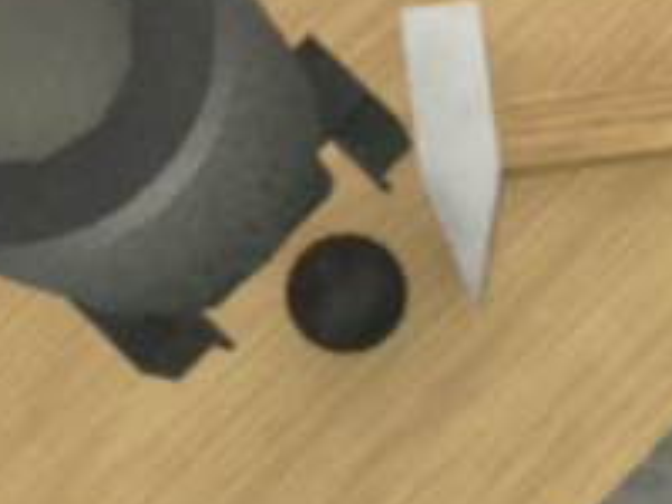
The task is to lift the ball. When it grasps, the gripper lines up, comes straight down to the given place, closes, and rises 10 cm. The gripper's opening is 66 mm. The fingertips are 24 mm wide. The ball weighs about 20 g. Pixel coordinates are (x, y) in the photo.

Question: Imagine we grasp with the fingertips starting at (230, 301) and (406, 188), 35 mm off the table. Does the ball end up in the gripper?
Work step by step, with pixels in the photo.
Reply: Way in: clear.
The fingers overlap it by 4 mm from their tips.
They meet a corner or a slope.
That's too steep for friction to hold.
Answer: No.
